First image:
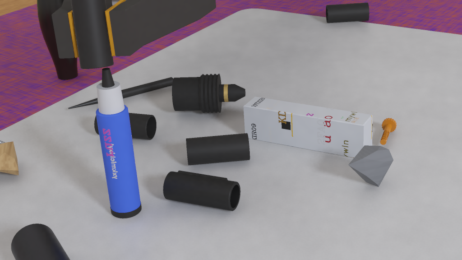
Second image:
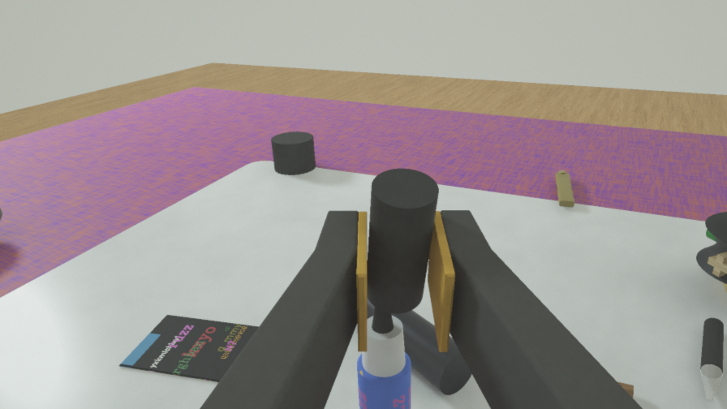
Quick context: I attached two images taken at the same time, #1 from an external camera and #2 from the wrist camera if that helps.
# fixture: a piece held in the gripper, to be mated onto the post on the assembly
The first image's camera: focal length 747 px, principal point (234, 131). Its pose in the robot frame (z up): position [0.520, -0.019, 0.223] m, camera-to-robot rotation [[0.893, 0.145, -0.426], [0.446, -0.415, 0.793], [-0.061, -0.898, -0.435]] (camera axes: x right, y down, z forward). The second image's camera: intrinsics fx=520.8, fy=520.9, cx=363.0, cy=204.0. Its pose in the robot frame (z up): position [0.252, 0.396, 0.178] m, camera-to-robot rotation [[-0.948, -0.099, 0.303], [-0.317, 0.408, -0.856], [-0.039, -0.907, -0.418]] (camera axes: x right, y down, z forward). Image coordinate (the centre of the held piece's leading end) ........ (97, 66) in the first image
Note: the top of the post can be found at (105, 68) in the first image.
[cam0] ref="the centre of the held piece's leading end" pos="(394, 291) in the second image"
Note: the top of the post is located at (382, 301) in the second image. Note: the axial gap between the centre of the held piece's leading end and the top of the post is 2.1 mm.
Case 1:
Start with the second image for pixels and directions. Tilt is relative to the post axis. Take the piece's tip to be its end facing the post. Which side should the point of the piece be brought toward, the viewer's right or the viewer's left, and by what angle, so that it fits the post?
The viewer's right, 4.5°

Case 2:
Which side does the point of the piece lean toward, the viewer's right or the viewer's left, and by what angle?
The viewer's left, 4.5°

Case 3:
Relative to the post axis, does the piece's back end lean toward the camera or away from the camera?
Toward

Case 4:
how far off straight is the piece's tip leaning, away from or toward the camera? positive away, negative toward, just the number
+13.2°

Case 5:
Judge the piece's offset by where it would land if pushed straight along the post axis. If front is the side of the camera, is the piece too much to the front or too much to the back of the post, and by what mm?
Too much to the back, 1.9 mm.

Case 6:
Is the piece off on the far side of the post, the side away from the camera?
Yes

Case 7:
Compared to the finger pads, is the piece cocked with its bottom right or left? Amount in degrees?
Left, 2.5°
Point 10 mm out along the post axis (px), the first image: (103, 50)
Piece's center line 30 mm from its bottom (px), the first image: (89, 8)
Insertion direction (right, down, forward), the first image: [0.06, 0.90, 0.44]
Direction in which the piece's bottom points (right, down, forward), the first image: [0.10, 0.97, 0.21]
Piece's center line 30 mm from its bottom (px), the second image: (402, 214)
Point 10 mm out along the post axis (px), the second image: (381, 273)
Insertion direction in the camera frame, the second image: [0.04, 0.91, 0.42]
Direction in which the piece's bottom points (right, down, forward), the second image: [-0.03, 0.79, 0.62]
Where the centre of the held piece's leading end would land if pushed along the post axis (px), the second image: (394, 297)
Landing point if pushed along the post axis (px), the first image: (97, 70)

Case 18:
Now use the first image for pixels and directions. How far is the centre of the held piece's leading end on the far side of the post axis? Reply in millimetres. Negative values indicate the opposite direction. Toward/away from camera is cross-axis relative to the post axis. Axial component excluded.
-0.4
